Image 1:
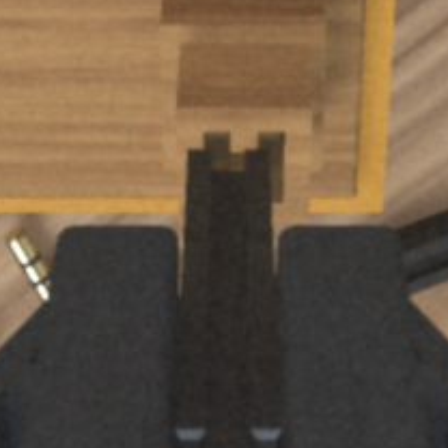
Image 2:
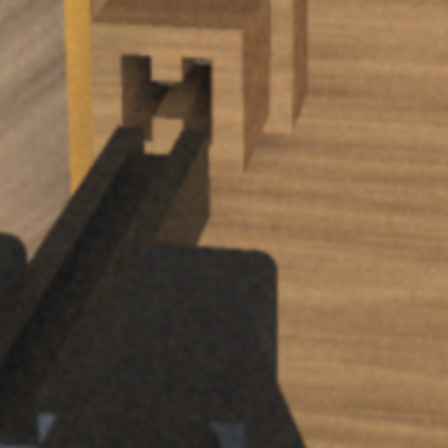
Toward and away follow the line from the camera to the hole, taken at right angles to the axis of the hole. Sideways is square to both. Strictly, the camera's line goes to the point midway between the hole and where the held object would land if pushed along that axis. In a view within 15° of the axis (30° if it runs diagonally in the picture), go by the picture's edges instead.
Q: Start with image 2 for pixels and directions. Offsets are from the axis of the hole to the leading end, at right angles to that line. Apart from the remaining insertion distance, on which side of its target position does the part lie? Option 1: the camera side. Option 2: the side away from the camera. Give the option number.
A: 2
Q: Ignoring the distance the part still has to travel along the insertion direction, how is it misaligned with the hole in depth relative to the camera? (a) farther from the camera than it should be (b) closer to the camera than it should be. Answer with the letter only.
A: a
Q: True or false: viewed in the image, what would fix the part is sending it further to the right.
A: False
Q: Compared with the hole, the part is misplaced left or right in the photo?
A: Right
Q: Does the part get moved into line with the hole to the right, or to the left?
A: left
